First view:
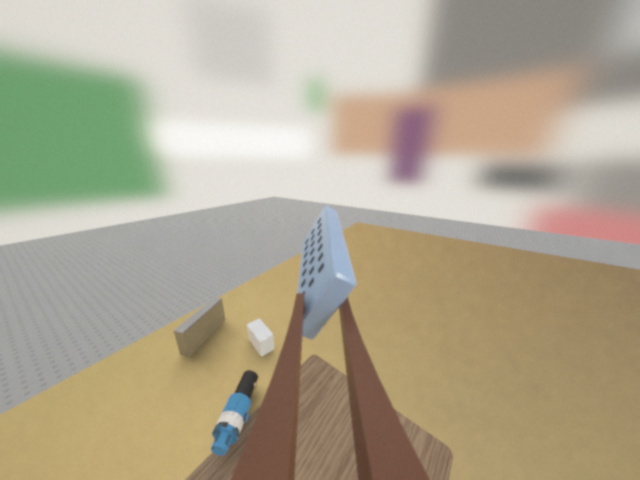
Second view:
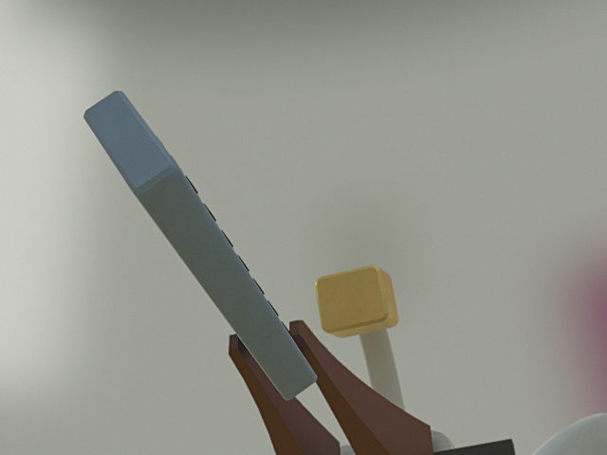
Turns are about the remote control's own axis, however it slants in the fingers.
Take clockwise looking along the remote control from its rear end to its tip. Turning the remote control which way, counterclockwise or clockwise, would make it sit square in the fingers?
counterclockwise
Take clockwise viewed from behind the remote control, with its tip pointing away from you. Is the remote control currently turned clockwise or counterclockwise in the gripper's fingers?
clockwise
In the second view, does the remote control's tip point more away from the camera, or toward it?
toward
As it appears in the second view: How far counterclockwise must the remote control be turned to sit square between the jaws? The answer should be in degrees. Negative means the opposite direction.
-29
